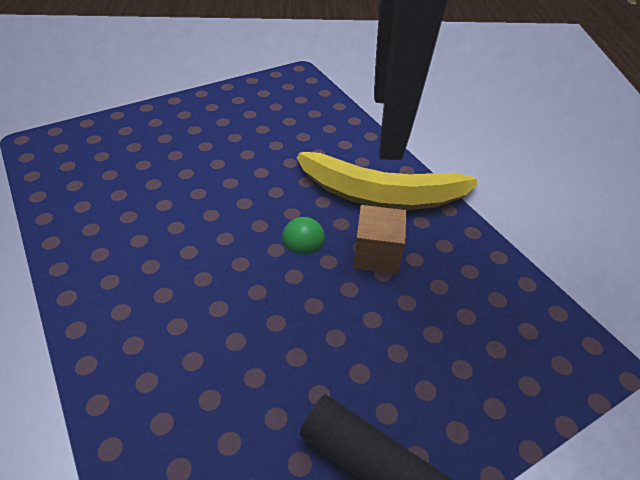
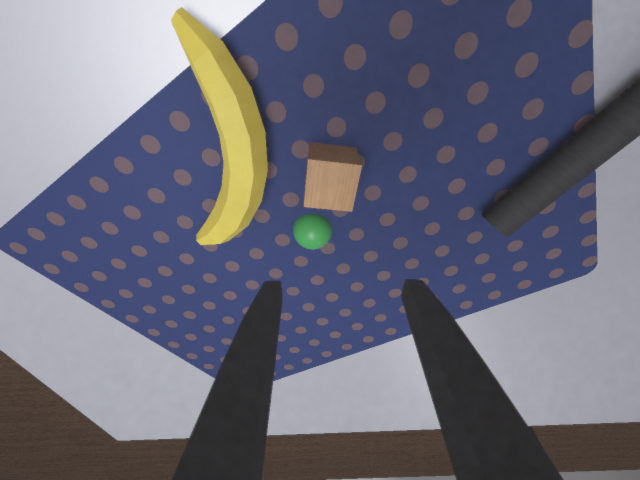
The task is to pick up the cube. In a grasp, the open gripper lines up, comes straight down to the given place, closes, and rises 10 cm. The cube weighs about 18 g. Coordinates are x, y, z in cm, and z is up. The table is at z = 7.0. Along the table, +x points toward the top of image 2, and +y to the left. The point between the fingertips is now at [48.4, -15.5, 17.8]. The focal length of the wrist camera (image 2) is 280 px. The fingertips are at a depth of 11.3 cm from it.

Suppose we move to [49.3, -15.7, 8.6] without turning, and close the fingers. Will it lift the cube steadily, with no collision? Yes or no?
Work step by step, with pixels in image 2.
Open fingertips: [297, 175] and [372, 175]
Their height above the table: 1.6 cm
Way in: clear.
The fingers overlap it by 1.5 cm from their tips.
Width at the pads: 3.2 cm
Once gripped, the pads press on it about 5° from head-on.
Weight: about 18 g
Center of mass: [330, 176], 0.1 cm horizontally from the middle of where it's gripped
The pads can hold that.
Answer: Yes

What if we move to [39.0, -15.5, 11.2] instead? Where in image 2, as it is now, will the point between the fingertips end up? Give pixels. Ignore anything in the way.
[330, 310]

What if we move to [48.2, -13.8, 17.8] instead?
[302, 292]

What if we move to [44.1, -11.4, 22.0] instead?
[237, 452]

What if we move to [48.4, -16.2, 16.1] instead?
[356, 260]
